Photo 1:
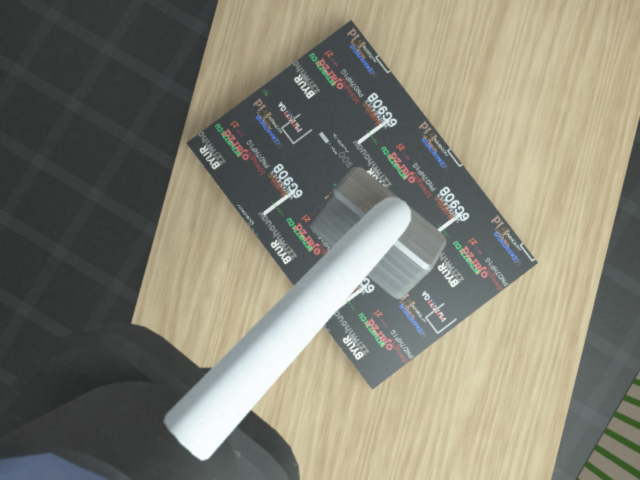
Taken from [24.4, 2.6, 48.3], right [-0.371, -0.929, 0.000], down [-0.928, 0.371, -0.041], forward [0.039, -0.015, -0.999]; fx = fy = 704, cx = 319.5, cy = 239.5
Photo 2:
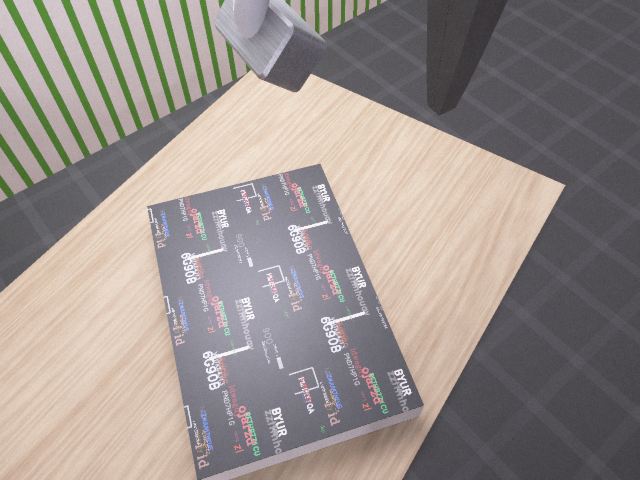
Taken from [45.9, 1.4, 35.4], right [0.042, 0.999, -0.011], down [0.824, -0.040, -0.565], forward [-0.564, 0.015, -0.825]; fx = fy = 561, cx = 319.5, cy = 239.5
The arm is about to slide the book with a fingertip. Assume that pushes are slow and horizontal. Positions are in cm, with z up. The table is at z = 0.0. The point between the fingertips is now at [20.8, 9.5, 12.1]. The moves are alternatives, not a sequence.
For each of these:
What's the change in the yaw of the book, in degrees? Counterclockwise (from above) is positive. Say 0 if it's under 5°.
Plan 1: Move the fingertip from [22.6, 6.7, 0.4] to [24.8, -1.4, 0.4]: 20
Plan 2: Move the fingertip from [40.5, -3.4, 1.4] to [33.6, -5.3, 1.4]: -13
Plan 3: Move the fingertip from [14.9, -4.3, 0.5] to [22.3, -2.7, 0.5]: 0
